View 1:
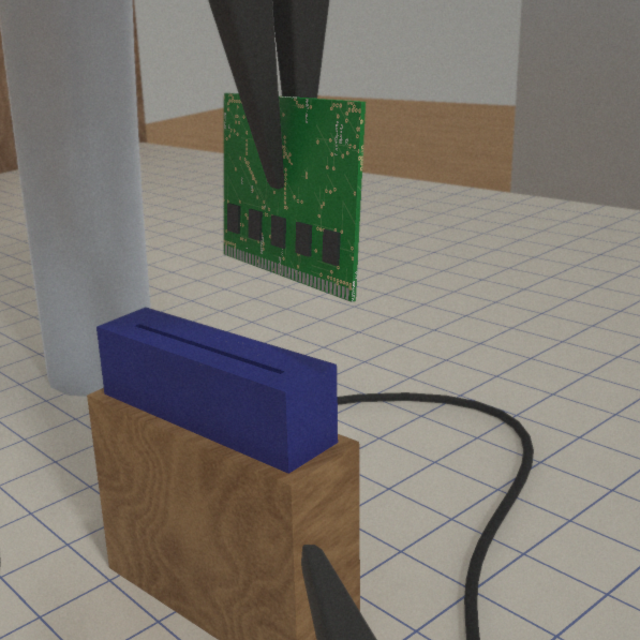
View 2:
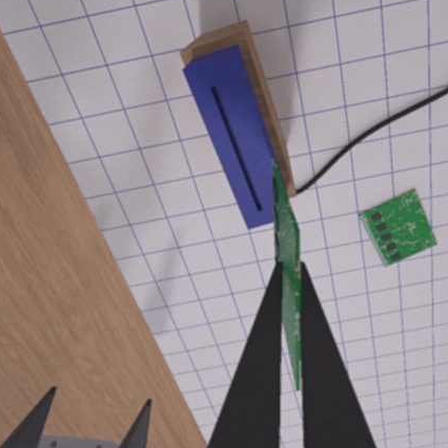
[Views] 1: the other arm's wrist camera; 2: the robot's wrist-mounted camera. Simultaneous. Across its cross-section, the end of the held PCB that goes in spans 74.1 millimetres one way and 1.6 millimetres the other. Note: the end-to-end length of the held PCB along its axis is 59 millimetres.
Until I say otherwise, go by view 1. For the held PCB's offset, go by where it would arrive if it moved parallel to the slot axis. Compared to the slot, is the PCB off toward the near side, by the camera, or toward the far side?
Toward the near side, 14.5 mm.
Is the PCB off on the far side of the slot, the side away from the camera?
No
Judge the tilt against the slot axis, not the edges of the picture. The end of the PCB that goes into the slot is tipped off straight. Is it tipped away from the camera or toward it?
toward
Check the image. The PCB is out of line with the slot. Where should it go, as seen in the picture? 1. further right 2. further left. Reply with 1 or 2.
2
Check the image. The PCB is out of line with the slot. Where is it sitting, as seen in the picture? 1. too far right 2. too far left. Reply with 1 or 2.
1
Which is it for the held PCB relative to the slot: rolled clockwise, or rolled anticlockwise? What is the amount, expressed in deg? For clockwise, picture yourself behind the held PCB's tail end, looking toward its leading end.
Clockwise, 16°
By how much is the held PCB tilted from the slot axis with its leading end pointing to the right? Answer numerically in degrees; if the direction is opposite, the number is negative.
-4
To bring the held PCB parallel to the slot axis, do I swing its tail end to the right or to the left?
Left
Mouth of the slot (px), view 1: (203, 346)
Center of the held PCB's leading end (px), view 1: (282, 275)
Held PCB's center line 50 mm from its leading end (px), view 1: (286, 124)
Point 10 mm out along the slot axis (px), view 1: (201, 321)
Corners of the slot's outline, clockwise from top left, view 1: (134, 325), (139, 323), (284, 370), (279, 373)
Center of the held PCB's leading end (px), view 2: (275, 227)
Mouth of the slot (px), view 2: (238, 153)
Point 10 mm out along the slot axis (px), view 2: (237, 161)
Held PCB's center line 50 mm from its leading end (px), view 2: (293, 302)
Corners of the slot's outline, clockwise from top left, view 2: (210, 88), (216, 86), (262, 209), (257, 210)
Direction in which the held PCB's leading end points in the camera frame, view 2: [-0.15, -0.40, 0.90]
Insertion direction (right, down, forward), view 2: [-0.06, -0.43, 0.90]
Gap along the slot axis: 30.5 mm
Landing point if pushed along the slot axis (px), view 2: (272, 196)
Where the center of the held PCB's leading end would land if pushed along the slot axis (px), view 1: (285, 358)
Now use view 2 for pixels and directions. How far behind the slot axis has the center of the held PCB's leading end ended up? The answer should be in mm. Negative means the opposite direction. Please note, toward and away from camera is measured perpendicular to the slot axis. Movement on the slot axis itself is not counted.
26.6
